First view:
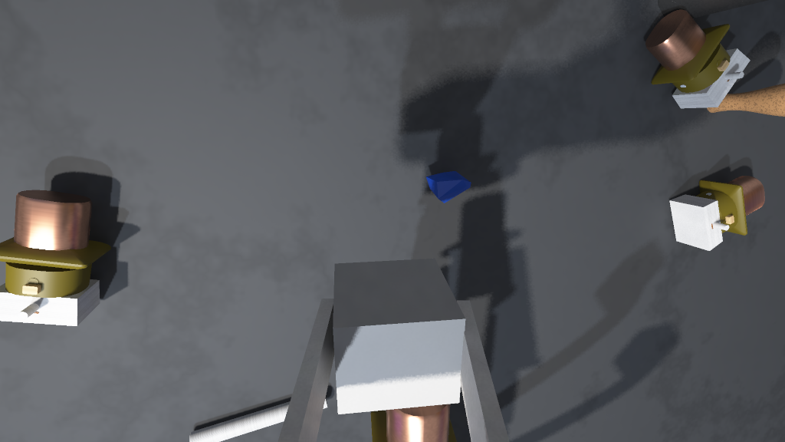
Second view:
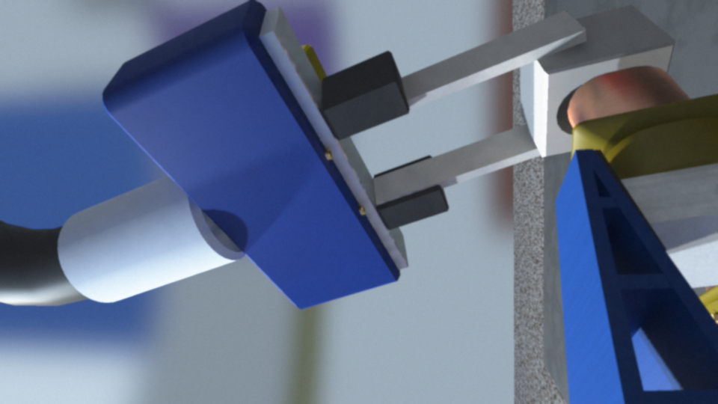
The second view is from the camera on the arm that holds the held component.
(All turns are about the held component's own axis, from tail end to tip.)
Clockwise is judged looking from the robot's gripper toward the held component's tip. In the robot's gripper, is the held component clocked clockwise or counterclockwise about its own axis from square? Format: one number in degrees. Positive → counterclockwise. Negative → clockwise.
15
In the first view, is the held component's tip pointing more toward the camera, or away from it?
toward
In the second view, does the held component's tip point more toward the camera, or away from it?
away
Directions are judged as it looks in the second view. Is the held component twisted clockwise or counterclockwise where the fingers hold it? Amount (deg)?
counterclockwise, 15°
